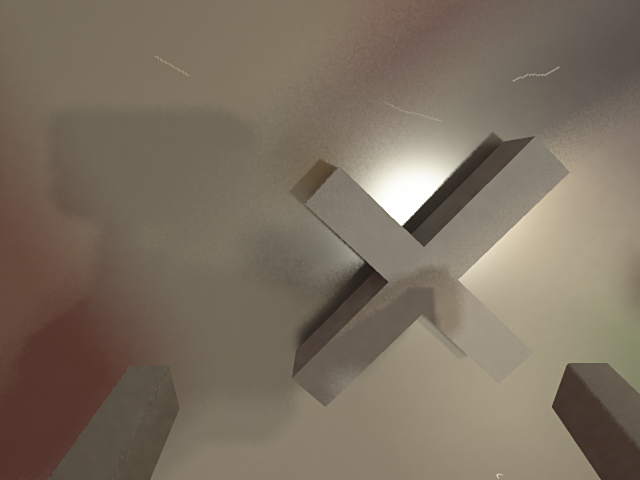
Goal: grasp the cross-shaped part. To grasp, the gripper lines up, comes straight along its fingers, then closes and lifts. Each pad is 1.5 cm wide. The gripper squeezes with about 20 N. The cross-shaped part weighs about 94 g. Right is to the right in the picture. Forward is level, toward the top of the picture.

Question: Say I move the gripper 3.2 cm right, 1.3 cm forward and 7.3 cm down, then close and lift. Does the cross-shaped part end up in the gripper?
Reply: Yes

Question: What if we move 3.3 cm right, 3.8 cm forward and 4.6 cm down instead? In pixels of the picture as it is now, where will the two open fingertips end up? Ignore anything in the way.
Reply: (315, 210) and (584, 207)

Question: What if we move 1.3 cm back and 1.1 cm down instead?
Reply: (193, 411) and (528, 409)

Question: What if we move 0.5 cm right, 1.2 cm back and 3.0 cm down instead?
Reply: (228, 367) and (510, 365)

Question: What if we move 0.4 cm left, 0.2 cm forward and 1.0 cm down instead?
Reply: (174, 360) and (521, 358)

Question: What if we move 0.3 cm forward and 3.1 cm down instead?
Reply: (212, 322) and (498, 320)
